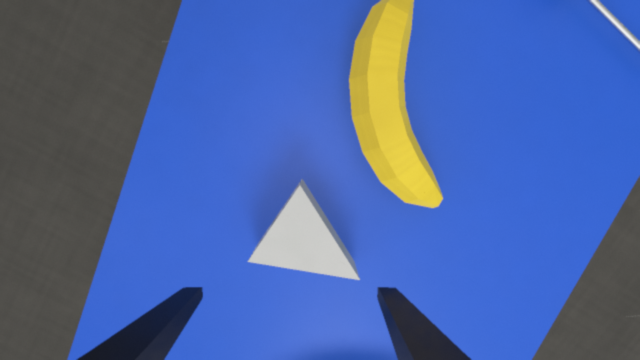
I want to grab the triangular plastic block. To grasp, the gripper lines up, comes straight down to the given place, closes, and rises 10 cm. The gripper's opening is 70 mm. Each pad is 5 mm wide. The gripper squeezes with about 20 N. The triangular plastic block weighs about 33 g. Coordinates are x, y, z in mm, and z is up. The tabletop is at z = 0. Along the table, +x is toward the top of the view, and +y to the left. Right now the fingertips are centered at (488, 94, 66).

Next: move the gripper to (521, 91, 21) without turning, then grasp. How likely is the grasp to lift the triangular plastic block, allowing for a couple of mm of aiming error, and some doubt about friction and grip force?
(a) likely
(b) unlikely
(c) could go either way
c
